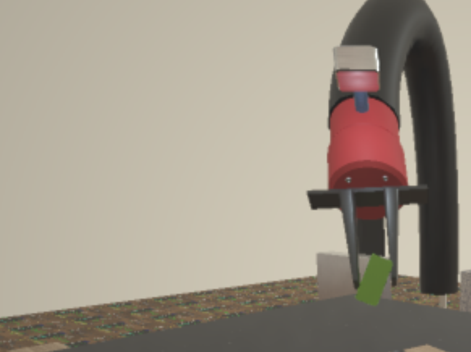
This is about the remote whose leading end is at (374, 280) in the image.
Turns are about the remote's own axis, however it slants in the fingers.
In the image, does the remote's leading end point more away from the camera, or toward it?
toward
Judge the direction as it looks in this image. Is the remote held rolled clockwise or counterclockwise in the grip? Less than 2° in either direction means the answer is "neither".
clockwise
